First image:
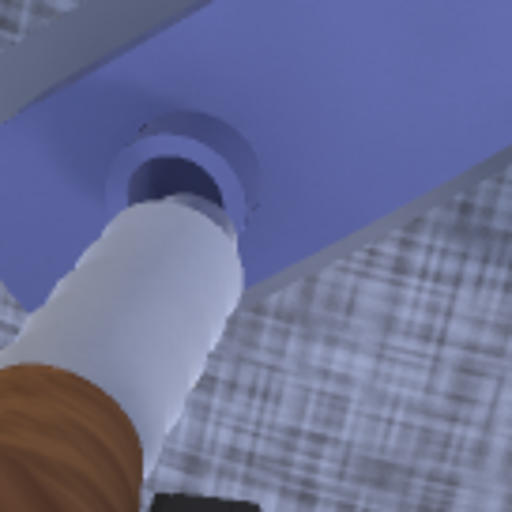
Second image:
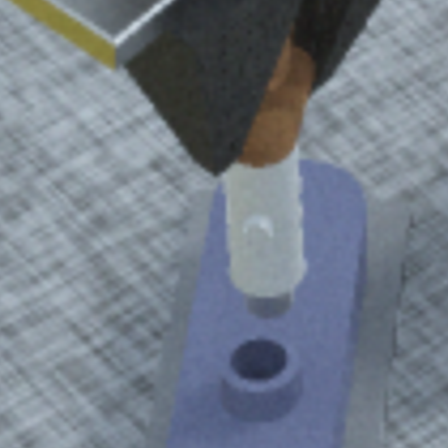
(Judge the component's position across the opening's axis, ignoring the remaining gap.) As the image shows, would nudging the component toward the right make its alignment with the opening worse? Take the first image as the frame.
Yes
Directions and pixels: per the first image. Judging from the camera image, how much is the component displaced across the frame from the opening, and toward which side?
3.9 mm toward the right
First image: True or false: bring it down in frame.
True
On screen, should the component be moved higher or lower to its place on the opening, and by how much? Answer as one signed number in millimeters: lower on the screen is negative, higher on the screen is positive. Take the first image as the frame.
-0.8 mm
